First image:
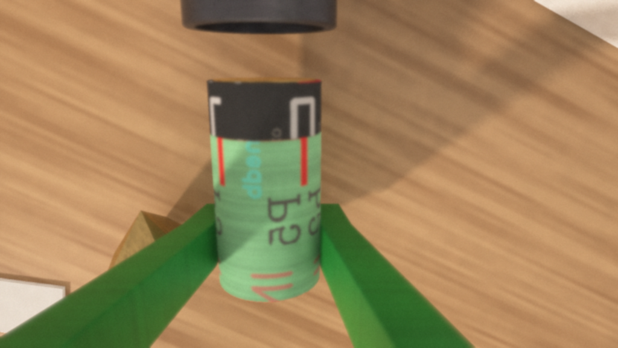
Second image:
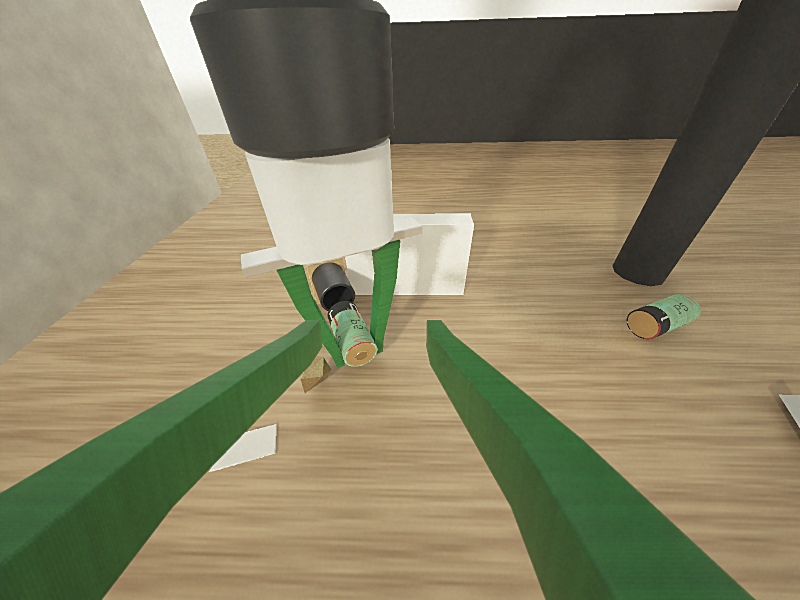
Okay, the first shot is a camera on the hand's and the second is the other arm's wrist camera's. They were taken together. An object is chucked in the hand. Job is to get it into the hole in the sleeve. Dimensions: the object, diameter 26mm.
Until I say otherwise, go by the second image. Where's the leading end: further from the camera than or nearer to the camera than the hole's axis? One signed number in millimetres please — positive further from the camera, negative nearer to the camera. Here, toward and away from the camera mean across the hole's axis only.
8
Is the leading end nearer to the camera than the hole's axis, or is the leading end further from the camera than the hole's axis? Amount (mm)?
Further, 8 mm
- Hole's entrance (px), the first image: (261, 28)
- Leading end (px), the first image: (264, 79)
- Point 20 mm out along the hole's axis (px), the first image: (263, 126)
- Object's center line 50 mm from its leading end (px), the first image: (270, 275)
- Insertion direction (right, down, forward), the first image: [0.00, -0.97, -0.26]
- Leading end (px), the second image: (342, 312)
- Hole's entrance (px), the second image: (338, 298)
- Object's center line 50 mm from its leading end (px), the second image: (361, 354)
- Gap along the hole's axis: 10 mm
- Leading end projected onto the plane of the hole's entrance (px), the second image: (339, 305)
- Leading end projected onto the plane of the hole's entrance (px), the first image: (263, 31)
